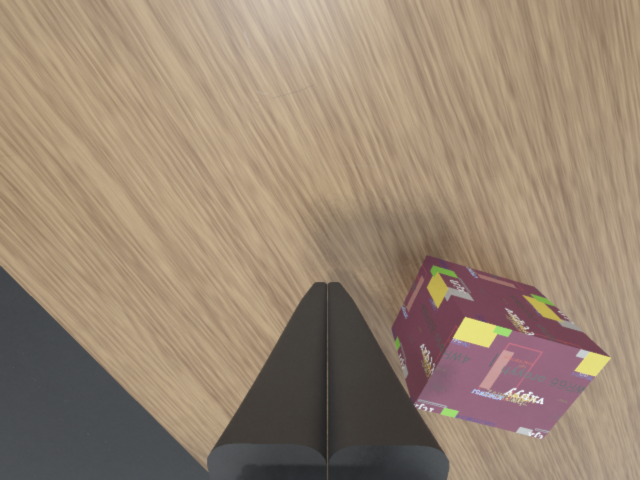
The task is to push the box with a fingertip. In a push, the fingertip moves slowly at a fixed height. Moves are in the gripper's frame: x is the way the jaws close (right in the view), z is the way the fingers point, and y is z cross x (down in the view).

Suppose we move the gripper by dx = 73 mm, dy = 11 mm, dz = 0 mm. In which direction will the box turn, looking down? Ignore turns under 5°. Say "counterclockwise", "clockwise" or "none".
clockwise
